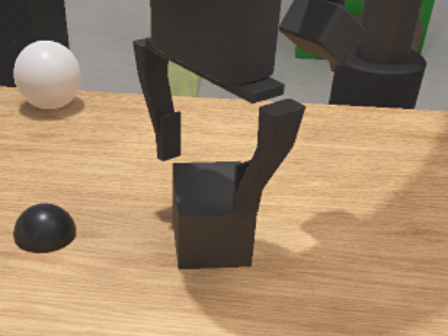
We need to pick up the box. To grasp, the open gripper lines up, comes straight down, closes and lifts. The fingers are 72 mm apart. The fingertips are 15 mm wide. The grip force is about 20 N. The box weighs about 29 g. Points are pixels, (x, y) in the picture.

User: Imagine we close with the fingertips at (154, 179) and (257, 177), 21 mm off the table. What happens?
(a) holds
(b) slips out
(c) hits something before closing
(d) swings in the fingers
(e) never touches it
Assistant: e
